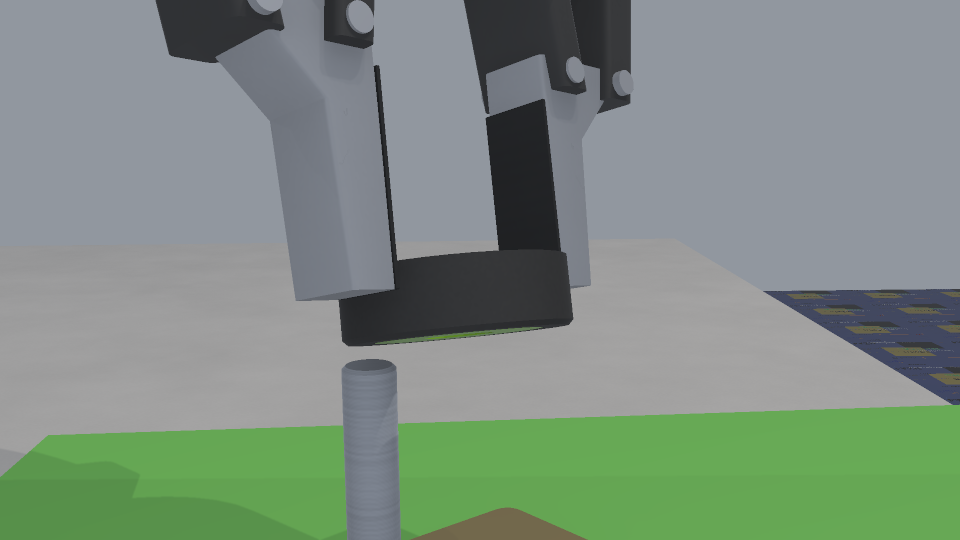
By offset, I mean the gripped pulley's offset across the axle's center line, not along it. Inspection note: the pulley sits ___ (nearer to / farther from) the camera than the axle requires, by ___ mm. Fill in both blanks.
Nearer to, 1.4 mm
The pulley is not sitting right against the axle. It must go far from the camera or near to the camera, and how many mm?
Far from the camera, by 1.4 mm.
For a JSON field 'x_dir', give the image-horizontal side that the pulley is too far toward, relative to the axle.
right
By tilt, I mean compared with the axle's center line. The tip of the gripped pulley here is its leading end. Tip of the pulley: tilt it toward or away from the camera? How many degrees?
Away, 14.4°
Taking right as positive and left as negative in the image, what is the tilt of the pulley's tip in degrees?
4.0°
